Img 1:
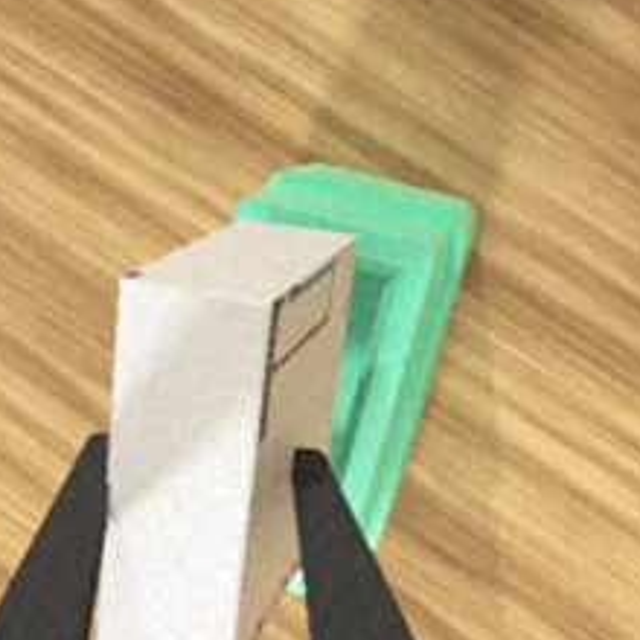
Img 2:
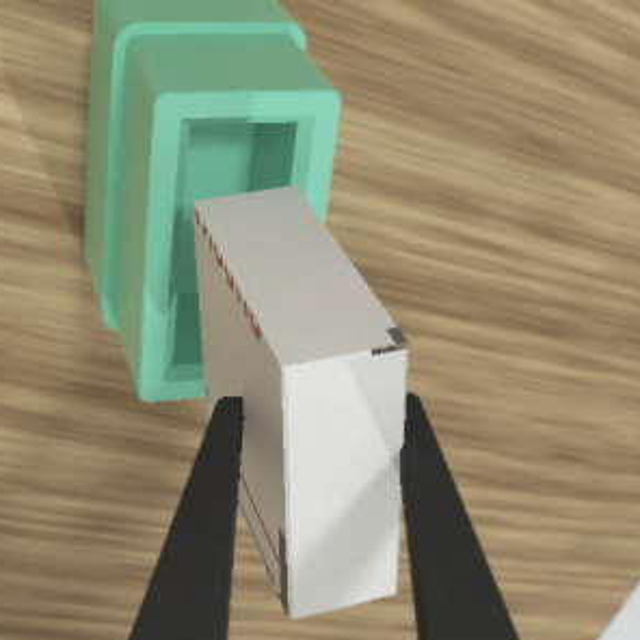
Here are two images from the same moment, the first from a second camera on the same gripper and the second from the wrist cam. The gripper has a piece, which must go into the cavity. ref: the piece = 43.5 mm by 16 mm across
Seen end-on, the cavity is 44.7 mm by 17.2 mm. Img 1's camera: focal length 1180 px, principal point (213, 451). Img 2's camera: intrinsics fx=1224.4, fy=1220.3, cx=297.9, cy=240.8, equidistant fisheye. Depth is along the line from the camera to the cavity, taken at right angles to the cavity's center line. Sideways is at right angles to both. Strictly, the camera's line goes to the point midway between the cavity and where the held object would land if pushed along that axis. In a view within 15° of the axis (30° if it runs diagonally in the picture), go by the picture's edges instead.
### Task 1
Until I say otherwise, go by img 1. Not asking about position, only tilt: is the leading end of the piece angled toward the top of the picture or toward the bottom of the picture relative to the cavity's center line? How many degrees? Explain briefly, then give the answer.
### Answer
Leading end at (281, 382)
30 mm back along its center line: (218, 448)
If it were straight, that would be at (222, 441)
The difference has a component of 7.4 px toward the bottom of the picture
At about 8.22 px/mm, that's 7.4 / 8.22 = 0.9 mm
Its back end leans asin(0.9 / 30) = 2° that way, so its leading end points toward the top of the picture
=> 2° up
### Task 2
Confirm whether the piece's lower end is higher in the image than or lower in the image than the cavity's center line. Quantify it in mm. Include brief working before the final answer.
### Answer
Leading end at (281, 382), cavity at (288, 408)
Gap along the axis ≈ 8.3 mm
Pushed straight in, it lands at (294, 369)
Its miss has a component of 39.5 px toward the top of the picture
Scale that way ≈ 6.61 px/mm
Offset = 39.5 / 6.61 = 6.0 mm
=> 6.0 mm higher
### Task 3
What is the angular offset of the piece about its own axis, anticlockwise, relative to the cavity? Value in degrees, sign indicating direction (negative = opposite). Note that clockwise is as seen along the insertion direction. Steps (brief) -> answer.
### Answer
Across its leading end, its midline runs from (230, 373) to (334, 392)
Matched to the cavity, that would run from (231, 367) to (333, 398)
So it's rolled about 7° anticlockwise
=> 7
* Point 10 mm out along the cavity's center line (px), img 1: (272, 426)
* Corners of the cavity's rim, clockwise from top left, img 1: (268, 246), (384, 278), (307, 560), (202, 526)
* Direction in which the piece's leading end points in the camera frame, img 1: [0.30, -0.31, 0.90]
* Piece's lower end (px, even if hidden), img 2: (248, 314)
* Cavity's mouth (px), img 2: (235, 255)
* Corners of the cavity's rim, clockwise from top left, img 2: (192, 130), (301, 127), (272, 364), (175, 372)
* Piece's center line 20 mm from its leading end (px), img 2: (287, 385)
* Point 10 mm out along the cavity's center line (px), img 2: (251, 288)
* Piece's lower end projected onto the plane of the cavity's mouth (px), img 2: (235, 286)
